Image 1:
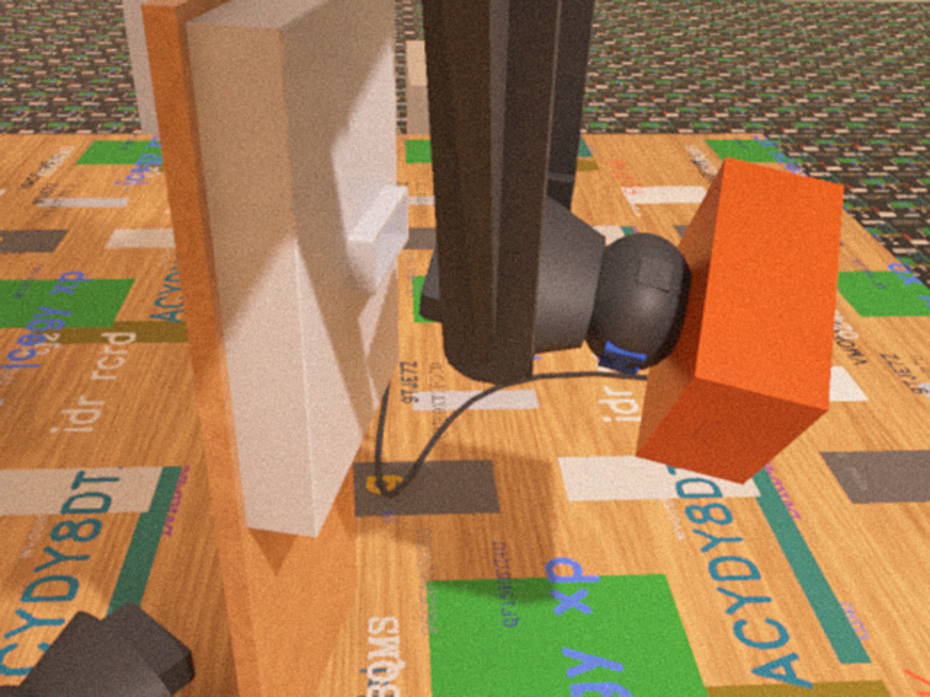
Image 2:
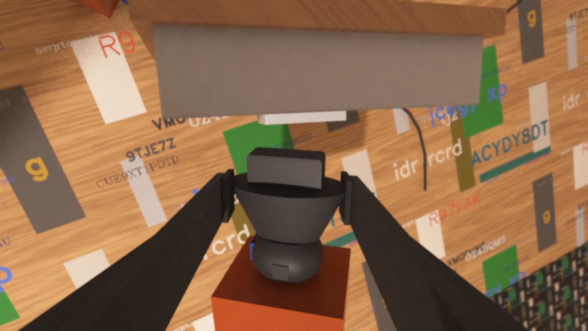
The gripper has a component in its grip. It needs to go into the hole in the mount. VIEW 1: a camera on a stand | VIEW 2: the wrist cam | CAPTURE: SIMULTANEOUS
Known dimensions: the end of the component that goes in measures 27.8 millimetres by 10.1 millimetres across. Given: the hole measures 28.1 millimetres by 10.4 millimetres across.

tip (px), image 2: (286, 153)
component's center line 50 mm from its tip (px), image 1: (664, 309)
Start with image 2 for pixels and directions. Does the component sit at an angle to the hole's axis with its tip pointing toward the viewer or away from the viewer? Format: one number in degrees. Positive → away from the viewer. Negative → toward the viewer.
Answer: -10
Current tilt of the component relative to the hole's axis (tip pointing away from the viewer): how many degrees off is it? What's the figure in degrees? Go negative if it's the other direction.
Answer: -10
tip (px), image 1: (435, 251)
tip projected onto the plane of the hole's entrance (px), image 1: (384, 246)
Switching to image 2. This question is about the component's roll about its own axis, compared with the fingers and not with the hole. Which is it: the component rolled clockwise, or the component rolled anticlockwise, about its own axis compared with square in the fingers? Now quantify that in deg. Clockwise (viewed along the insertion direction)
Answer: anticlockwise, 13°
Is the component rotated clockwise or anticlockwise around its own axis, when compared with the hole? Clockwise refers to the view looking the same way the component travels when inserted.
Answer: anticlockwise
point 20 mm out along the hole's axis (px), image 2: (303, 173)
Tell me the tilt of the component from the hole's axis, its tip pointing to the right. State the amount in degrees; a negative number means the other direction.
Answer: 2
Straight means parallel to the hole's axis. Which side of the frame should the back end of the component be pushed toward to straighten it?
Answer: Right
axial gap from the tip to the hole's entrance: 11.2 mm
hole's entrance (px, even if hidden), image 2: (301, 121)
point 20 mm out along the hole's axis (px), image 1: (481, 247)
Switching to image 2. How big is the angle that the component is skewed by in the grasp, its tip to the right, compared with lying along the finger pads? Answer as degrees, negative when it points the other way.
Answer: -2
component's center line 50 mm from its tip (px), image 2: (287, 264)
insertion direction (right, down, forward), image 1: [-0.98, -0.11, 0.15]
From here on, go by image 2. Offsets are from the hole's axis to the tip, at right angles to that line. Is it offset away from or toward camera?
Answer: Toward
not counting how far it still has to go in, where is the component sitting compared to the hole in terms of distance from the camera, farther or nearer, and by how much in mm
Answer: nearer, 3.4 mm
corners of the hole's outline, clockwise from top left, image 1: (406, 194), (407, 235), (376, 288), (375, 243)
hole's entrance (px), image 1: (392, 239)
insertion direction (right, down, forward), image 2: [-0.03, -0.98, -0.19]
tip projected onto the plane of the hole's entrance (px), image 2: (285, 122)
